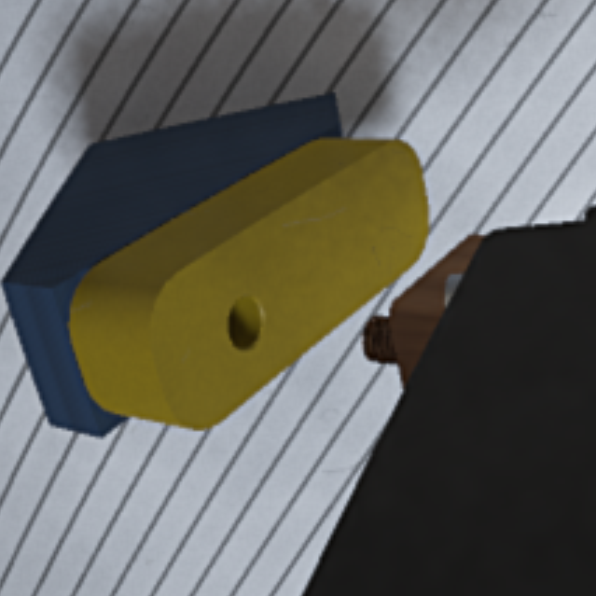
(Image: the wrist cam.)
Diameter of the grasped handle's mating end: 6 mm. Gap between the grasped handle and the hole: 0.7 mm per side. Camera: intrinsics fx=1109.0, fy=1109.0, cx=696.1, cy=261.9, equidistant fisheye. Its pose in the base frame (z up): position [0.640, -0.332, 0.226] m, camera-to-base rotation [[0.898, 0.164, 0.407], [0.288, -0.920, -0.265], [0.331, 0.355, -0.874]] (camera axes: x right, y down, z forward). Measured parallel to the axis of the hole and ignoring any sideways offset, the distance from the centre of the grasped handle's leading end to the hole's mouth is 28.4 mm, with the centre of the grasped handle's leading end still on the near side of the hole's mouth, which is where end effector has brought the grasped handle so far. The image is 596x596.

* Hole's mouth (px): x=246, y=323
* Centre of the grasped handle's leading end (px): x=373, y=338
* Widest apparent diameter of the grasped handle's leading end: 47 px
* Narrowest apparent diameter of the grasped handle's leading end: 25 px
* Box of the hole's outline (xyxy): [229, 297, 263, 349]
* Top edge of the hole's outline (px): x=249, y=297
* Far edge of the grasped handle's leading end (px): x=385, y=339
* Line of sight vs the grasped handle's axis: 58°
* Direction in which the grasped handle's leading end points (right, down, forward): [-0.96, -0.07, 0.27]
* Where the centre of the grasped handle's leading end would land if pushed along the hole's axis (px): x=206, y=318

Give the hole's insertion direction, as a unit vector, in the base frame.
[-0.73, -0.30, -0.61]

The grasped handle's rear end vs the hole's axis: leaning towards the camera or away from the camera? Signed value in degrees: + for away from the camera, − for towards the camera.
3

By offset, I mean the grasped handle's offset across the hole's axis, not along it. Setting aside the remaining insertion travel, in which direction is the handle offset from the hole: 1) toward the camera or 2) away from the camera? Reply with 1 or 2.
1
